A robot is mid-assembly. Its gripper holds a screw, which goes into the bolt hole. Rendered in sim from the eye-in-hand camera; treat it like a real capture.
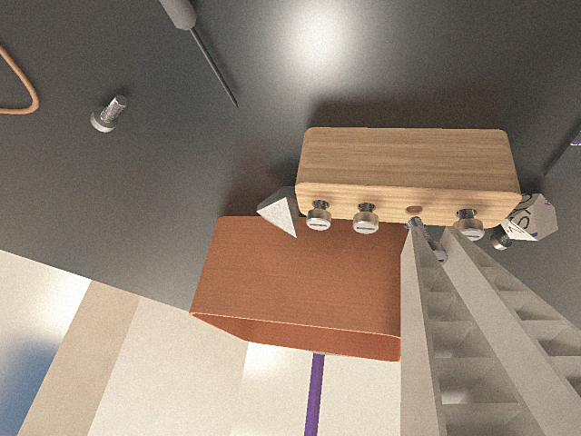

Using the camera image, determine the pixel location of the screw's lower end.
(414, 220)

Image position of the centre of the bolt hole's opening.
(414, 210)

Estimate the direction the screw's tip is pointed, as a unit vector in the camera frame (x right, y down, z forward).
[-0.02, -0.64, 0.76]

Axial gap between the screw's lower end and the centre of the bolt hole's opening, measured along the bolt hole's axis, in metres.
0.0048 m

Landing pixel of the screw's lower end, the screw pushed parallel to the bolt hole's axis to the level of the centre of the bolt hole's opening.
(413, 211)

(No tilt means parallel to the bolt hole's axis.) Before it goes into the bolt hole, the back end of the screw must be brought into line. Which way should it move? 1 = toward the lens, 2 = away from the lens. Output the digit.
2

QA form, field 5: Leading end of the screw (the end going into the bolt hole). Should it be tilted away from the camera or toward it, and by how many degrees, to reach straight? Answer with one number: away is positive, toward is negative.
-16.6°

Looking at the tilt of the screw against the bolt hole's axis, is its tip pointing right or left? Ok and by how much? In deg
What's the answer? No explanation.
left, 15.7 degrees

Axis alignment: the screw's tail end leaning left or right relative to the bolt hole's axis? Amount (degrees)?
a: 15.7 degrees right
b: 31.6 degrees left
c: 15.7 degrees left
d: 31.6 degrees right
a

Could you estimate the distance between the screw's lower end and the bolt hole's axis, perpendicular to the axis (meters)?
0.0010 m
